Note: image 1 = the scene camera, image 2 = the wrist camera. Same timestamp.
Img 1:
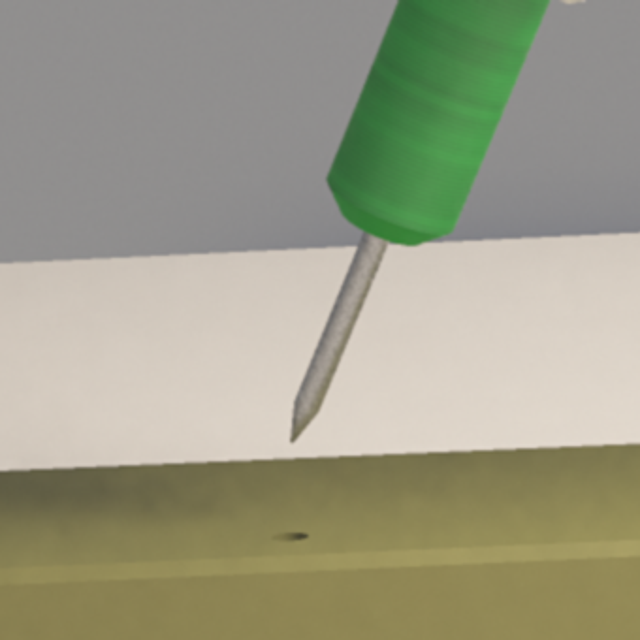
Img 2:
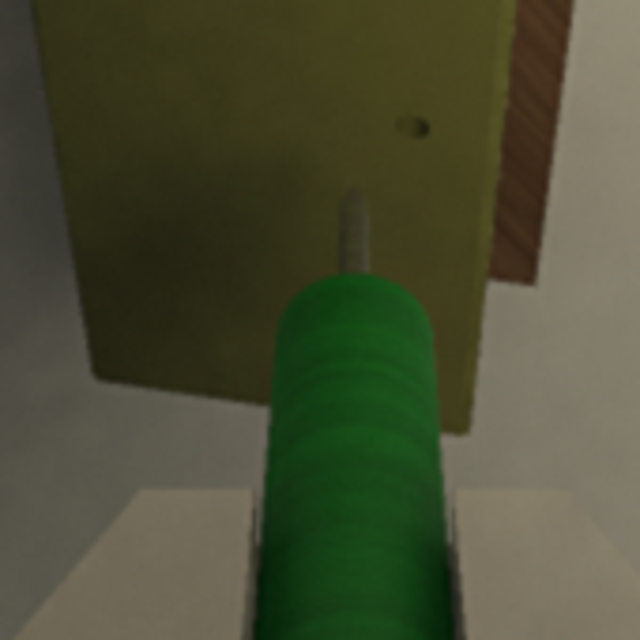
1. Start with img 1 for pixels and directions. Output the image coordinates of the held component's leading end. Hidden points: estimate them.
x=291, y=442
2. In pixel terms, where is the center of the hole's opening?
x=290, y=536
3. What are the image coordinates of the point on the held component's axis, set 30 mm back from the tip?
x=435, y=93
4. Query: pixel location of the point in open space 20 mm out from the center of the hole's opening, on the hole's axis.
x=277, y=280
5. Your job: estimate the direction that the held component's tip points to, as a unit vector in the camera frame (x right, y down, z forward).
[-0.39, 0.87, 0.29]
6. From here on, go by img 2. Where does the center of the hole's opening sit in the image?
x=412, y=127
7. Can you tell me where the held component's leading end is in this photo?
x=353, y=185
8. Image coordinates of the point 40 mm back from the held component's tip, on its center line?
x=353, y=550
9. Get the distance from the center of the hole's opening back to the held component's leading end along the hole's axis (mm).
6.7 mm
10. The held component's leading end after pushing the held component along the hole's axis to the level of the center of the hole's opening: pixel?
x=366, y=118
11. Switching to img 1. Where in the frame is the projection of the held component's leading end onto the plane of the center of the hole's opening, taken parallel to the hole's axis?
x=296, y=525
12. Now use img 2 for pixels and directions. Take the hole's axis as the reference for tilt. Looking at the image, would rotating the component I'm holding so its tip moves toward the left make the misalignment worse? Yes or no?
Yes
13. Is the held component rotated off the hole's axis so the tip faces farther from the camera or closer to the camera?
Farther
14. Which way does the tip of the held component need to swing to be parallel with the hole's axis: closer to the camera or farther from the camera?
Closer
